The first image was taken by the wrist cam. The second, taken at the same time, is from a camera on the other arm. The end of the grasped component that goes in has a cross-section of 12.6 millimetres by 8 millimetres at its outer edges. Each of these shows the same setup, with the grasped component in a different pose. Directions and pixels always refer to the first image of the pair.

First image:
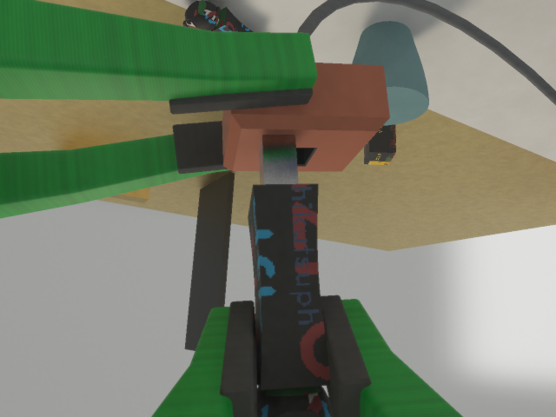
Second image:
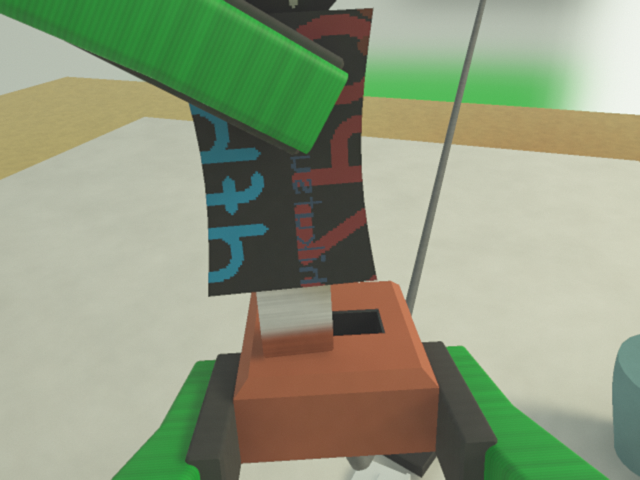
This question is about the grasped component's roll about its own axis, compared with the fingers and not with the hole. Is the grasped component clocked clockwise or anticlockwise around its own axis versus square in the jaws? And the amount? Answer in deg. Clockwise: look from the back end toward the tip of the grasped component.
clockwise, 5°

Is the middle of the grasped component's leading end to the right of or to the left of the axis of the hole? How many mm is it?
left, 5 mm

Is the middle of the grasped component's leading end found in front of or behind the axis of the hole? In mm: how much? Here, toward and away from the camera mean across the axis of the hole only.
in front, 11 mm

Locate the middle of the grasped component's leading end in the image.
(276, 144)

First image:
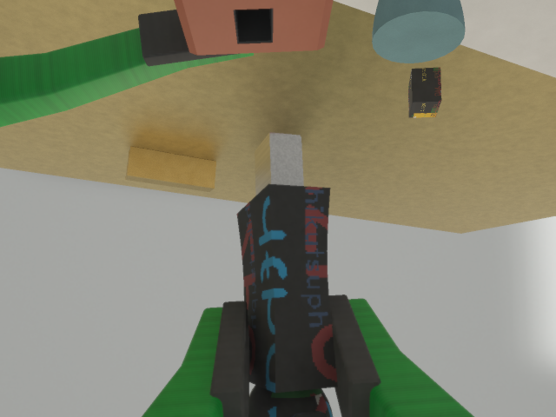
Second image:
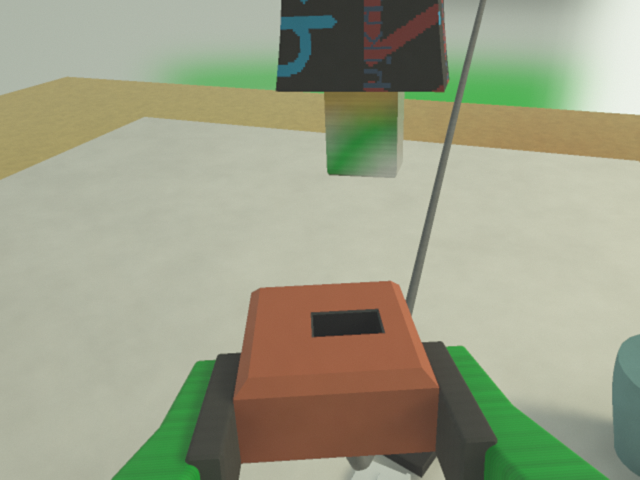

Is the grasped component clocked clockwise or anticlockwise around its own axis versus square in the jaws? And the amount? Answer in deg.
clockwise, 18°

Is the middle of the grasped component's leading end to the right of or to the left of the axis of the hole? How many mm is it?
right, 4 mm

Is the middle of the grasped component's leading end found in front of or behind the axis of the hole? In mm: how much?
behind, 4 mm

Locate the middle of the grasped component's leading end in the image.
(277, 142)
